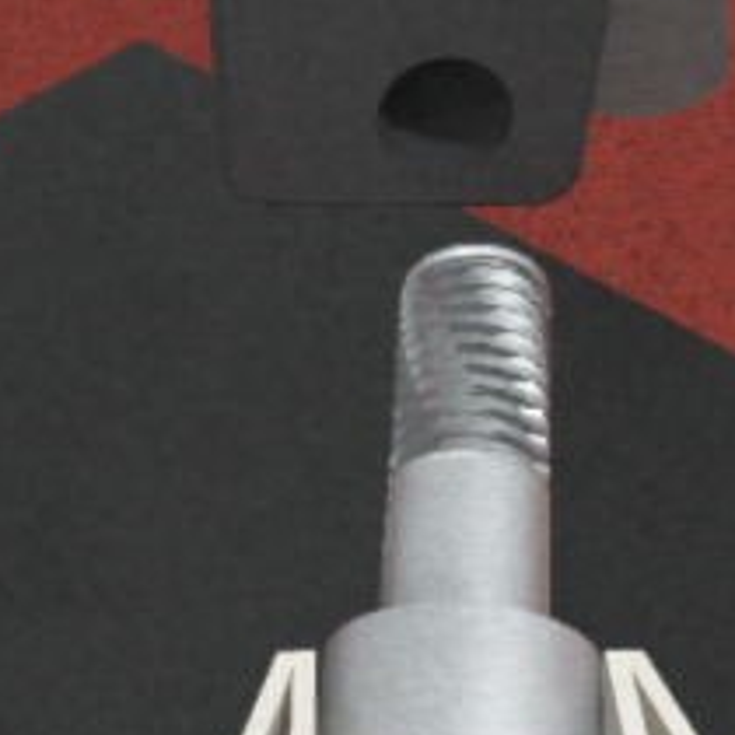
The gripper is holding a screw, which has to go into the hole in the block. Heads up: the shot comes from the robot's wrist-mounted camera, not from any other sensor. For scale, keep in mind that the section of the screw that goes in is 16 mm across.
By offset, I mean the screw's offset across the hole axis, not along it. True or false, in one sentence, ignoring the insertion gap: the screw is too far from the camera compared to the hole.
True, it is too far from the camera.
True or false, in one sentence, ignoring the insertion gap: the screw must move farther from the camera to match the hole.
False, it must not move farther from the camera.
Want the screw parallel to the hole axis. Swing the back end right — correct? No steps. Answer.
yes
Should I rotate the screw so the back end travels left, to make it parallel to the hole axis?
no
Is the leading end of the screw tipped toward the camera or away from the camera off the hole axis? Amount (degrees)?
toward, 8°
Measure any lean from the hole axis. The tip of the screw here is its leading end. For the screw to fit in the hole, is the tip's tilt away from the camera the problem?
No
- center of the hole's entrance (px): (445, 118)
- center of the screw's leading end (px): (475, 290)
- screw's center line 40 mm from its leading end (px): (463, 631)
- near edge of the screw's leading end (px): (471, 244)
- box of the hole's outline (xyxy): [376, 58, 514, 174]
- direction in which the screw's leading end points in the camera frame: [0.08, -0.85, 0.52]
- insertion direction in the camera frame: [0.01, -0.77, 0.64]
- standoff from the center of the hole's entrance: 29 mm
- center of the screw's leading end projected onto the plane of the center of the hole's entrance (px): (460, 122)
